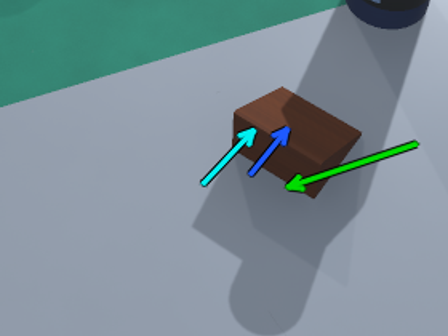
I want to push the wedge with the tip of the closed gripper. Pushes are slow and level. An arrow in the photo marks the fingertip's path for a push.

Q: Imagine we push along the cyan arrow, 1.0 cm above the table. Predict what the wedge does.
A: It slides, and turns clockwise by about 25° (seen from above).
